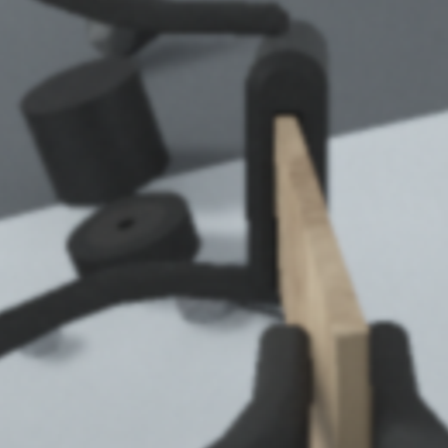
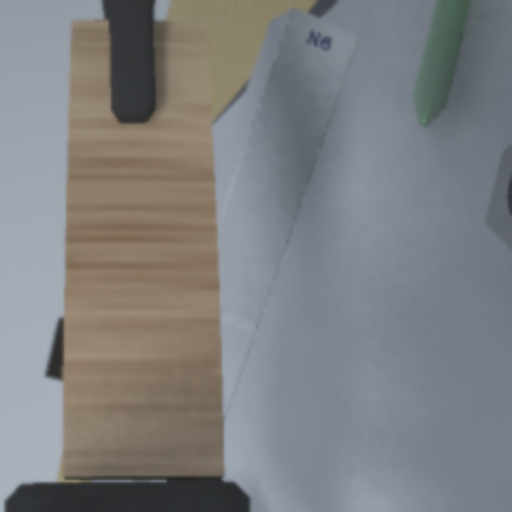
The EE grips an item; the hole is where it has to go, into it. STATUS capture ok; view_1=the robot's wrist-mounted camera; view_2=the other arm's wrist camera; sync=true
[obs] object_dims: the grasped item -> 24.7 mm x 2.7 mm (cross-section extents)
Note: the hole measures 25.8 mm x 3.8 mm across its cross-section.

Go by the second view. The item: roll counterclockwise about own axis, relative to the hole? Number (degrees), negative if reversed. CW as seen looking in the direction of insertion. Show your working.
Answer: Across its tip, its midline runs from (63, 478) to (223, 478)
Matched to the hole, that would run from (63, 479) to (223, 478)
So it's rolled about 1° counterclockwise
Answer: 1
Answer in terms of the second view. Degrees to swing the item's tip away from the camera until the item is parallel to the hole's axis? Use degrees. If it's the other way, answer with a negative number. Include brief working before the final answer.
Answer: Tip at (143, 478)
50 mm back along its center line: (140, 188)
If it were straight, that would be at (139, 177)
The difference has a component of 10.4 px away from the camera
At about 2.45 px/mm, that's 10.4 / 2.45 = 4.2 mm
Its tail end leans asin(4.2 / 50) = 5° that way, so its tip points towards the camera
Answer: 5
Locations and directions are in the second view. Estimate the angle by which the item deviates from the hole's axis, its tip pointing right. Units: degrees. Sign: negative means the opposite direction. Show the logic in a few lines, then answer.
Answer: Tip at (143, 478)
50 mm back along its center line: (140, 188)
If it were straight, that would be at (139, 177)
The difference has a component of 1.3 px right
At about 6.09 px/mm, that's 1.3 / 6.09 = 0.2 mm
Its tail end leans asin(0.2 / 50) = 0° that way
Answer: 0
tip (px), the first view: (287, 203)
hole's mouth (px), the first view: (287, 201)
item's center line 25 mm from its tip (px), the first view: (299, 253)
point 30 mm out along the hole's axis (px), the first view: (280, 261)
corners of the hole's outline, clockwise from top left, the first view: (273, 111), (300, 111), (301, 289), (274, 289)
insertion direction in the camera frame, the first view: [-0.02, -0.36, 0.93]
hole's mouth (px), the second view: (142, 482)
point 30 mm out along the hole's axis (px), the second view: (140, 294)
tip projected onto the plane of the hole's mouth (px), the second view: (143, 482)
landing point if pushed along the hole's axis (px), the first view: (287, 202)
